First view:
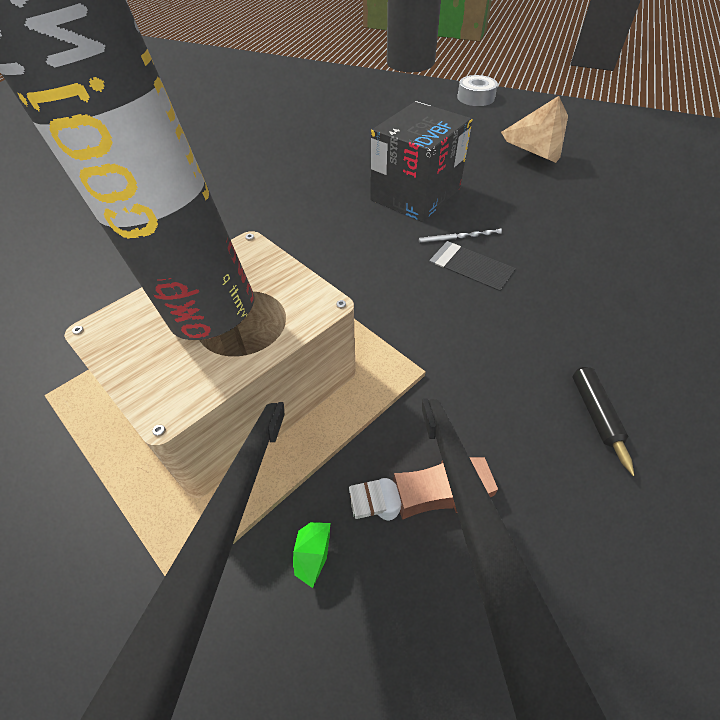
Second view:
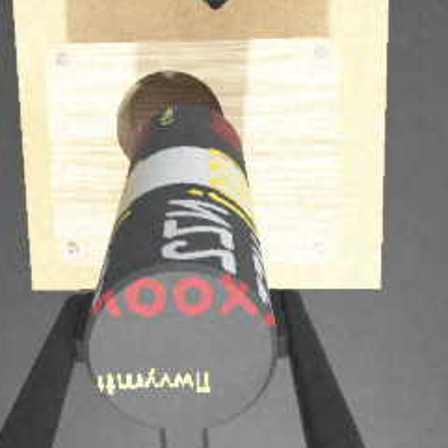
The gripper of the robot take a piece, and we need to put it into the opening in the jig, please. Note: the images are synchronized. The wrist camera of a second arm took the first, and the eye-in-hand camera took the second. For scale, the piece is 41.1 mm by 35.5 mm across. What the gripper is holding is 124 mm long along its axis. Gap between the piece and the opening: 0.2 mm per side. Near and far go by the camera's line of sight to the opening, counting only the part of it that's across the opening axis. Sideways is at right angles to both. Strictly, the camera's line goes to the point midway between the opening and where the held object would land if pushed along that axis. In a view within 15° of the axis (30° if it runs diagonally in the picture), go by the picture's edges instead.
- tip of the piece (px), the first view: [212, 310]
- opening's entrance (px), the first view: [241, 321]
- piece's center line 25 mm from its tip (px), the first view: [184, 259]
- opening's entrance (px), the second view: [169, 125]
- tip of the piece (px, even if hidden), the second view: [188, 156]
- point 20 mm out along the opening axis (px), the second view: [163, 132]
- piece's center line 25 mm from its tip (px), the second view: [187, 181]
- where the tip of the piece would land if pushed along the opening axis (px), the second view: [189, 155]
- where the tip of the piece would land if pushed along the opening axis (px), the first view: [215, 317]

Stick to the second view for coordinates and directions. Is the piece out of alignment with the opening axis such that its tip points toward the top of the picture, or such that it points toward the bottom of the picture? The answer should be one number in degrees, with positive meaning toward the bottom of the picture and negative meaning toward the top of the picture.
-9

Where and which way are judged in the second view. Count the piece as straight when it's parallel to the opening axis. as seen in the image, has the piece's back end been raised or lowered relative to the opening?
it's been lowered.

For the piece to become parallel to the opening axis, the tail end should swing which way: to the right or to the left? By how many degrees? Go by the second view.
4 deg left

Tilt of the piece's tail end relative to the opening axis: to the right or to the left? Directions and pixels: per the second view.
right

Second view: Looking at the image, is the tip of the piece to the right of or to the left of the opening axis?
right

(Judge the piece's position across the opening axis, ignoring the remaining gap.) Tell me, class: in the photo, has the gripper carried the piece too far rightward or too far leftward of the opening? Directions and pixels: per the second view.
It has carried it too far rightward.

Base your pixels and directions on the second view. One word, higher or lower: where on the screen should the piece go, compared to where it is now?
higher

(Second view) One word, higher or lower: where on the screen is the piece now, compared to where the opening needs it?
lower

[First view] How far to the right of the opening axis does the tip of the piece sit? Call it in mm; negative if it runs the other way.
-9.3

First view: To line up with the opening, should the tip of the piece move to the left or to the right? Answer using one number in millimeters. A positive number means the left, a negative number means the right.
-9.3

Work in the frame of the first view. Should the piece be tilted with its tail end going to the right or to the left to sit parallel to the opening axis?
right

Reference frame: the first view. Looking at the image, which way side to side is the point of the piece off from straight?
Right

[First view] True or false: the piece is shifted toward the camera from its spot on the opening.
False

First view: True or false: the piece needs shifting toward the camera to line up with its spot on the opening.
True
